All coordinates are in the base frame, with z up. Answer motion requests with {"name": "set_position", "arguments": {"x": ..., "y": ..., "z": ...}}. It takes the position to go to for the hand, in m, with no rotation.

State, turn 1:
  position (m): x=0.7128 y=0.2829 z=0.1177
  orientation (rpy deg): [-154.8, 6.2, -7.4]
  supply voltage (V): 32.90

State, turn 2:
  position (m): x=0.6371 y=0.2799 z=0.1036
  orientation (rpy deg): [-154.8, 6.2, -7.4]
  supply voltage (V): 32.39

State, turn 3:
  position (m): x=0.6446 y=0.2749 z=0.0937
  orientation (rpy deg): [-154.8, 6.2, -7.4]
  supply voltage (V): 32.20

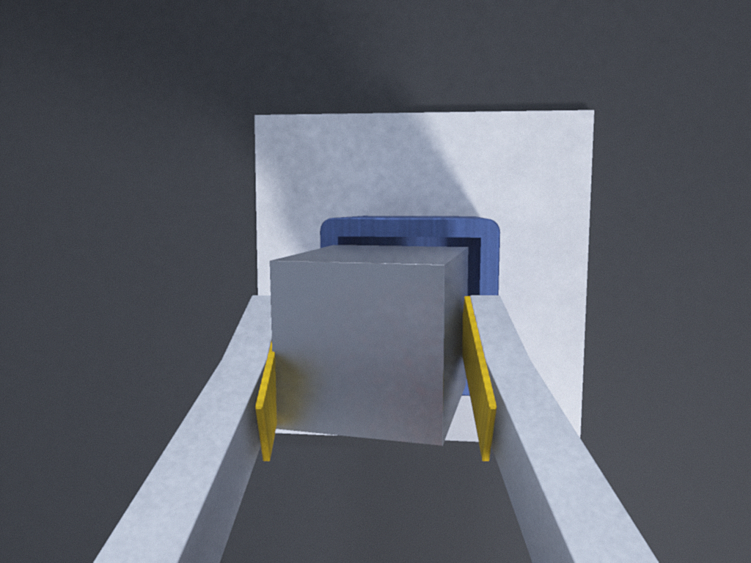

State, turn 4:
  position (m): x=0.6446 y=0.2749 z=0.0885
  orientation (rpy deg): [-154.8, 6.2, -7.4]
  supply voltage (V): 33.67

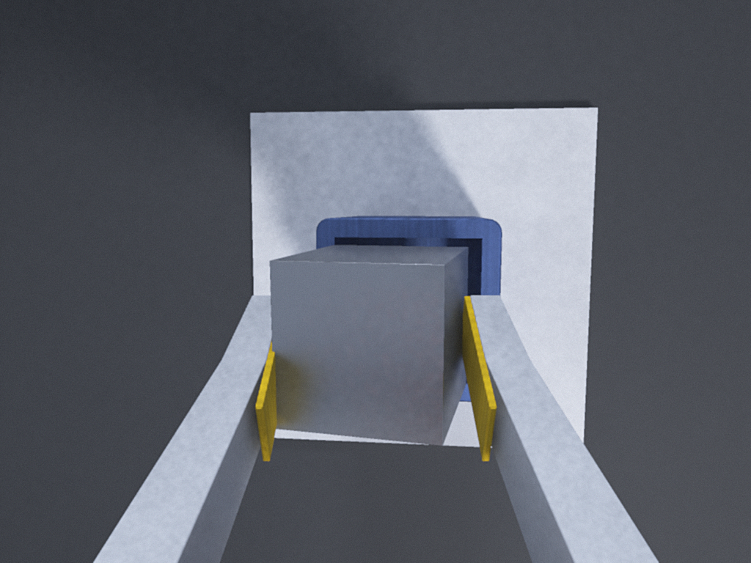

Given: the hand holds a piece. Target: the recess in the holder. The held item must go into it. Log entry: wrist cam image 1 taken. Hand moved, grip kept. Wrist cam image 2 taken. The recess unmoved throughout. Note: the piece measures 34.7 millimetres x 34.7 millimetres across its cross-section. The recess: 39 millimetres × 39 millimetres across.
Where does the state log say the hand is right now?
x=0.6446 y=0.2749 z=0.0885
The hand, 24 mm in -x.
{"name": "set_position", "arguments": {"x": 0.6206, "y": 0.2749, "z": 0.0885}}
